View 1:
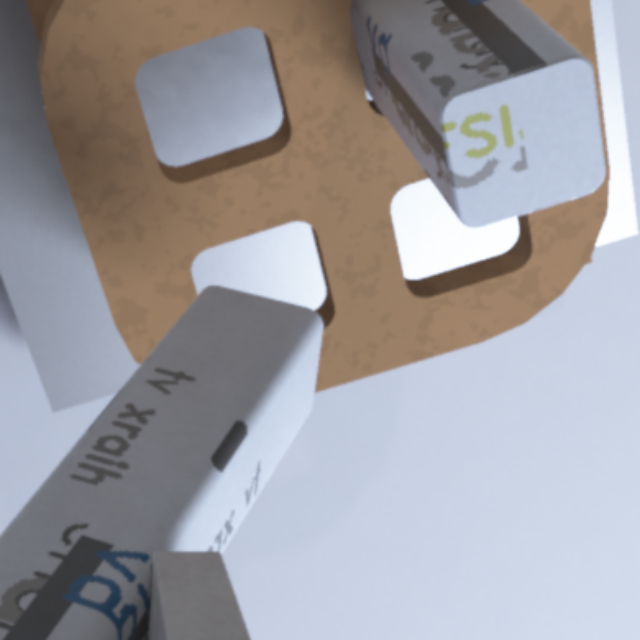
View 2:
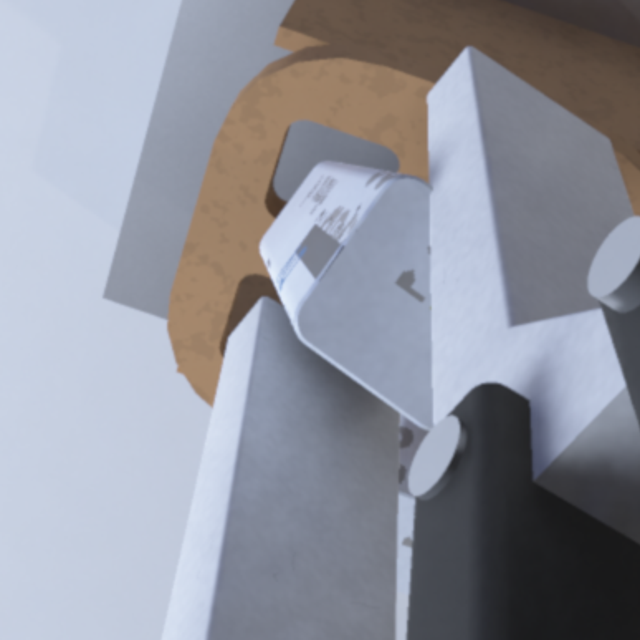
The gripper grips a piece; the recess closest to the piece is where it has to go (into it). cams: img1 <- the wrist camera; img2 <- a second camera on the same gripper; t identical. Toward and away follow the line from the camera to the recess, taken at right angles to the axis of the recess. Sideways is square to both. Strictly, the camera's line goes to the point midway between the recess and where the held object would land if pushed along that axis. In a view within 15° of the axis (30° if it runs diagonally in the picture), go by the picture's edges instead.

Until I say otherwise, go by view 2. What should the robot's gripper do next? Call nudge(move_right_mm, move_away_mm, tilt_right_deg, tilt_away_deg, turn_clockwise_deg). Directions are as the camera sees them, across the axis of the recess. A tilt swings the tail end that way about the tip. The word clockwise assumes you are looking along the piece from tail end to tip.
nudge(-3.2, 3.9, -5, 30, -19)
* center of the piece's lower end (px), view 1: (256, 350)
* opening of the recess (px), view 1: (264, 291)
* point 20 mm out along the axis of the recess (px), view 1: (295, 368)
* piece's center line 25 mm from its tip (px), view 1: (175, 464)
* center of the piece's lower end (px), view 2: (336, 237)
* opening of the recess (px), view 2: (331, 184)
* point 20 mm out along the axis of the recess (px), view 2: (302, 256)
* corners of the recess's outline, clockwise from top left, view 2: (290, 114), (405, 153), (370, 251), (260, 213)
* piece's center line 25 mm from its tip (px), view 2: (355, 251)
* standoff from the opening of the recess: 19 mm
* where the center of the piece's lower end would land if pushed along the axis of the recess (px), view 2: (361, 169)
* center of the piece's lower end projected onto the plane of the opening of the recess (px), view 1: (229, 278)
